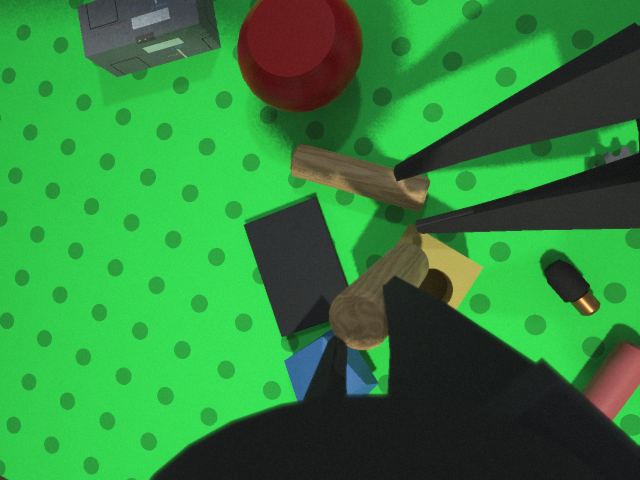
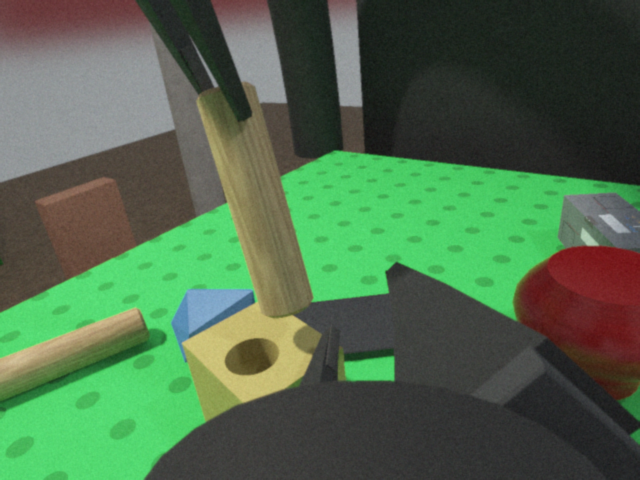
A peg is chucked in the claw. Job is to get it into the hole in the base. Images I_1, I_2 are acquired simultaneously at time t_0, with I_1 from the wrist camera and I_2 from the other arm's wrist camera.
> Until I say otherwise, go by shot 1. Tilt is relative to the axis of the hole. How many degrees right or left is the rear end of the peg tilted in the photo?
11° left.

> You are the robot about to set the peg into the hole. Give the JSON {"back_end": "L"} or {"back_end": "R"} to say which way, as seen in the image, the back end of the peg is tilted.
{"back_end": "L"}

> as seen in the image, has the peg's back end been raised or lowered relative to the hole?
it's been lowered.

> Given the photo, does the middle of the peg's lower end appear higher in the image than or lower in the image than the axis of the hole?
Higher

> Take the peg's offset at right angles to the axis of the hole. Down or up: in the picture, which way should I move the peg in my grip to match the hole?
down
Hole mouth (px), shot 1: (431, 289)
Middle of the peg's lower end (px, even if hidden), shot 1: (407, 263)
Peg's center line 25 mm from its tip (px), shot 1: (397, 275)
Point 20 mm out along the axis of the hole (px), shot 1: (432, 291)
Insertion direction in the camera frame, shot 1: [0.18, 0.03, 0.98]
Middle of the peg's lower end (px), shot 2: (288, 308)
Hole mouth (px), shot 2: (252, 355)
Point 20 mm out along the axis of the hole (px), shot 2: (244, 317)
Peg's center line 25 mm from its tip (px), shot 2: (272, 252)
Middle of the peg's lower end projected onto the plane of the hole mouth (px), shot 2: (293, 339)
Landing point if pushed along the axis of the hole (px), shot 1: (407, 263)
